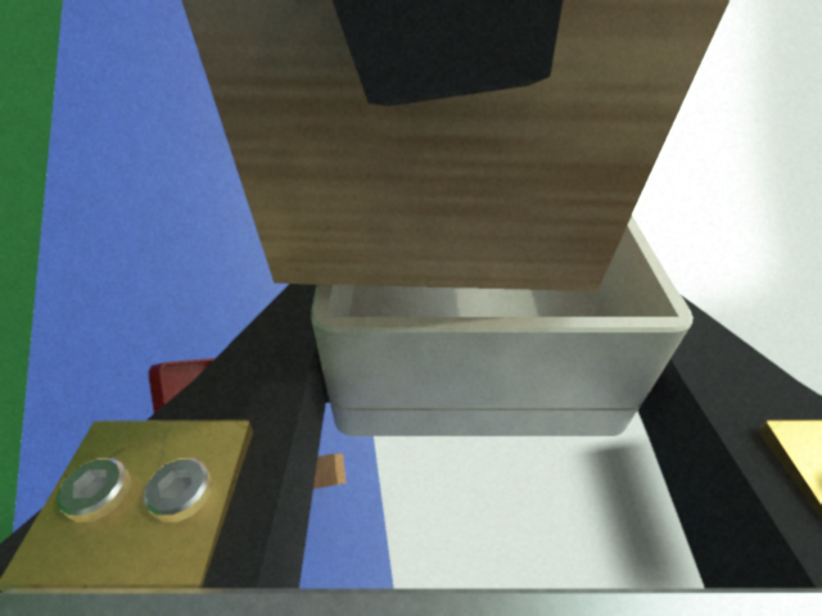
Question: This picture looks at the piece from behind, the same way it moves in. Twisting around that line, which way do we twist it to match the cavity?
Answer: Counterclockwise.
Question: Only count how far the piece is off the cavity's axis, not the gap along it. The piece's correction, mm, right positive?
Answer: 7.2 mm
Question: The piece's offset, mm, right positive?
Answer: -7.2 mm
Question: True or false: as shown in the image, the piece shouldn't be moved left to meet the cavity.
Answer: True
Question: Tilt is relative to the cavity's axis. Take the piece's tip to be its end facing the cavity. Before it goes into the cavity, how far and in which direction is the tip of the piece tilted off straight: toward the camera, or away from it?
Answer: 5° away from the camera
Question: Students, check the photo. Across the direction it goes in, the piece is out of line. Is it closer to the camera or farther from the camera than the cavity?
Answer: Closer
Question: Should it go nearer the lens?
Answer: No
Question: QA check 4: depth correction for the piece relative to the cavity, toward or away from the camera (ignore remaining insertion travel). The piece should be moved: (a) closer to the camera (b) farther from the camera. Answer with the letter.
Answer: b
